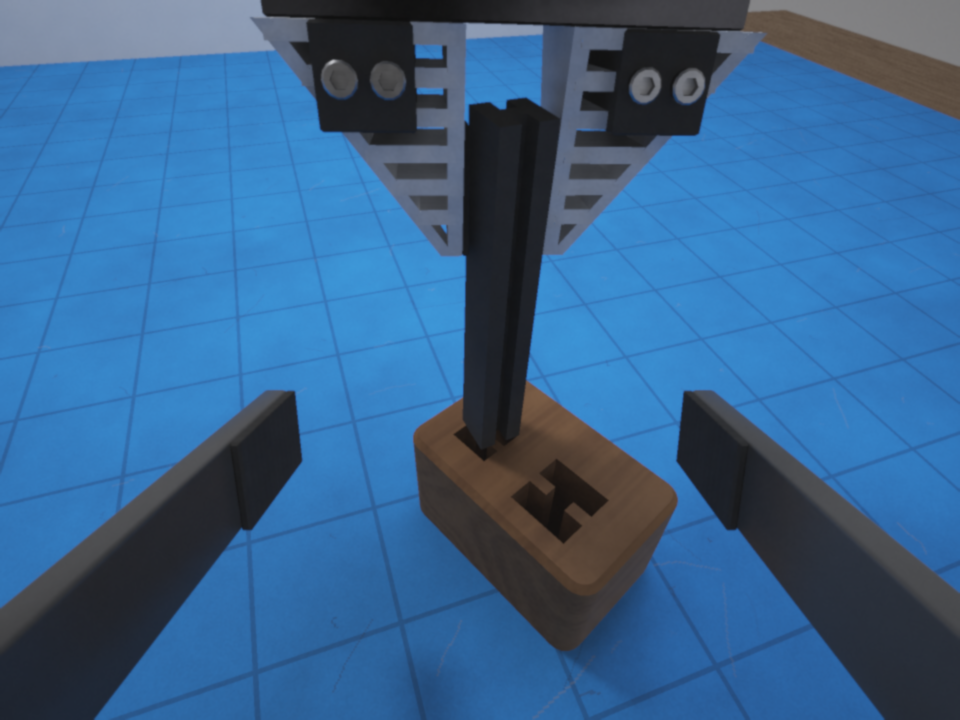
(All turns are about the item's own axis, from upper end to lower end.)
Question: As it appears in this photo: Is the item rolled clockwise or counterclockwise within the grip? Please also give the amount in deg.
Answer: 22 degrees counterclockwise
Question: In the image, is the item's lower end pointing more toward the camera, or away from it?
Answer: away
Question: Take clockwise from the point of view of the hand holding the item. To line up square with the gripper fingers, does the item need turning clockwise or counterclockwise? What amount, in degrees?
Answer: 22 degrees clockwise
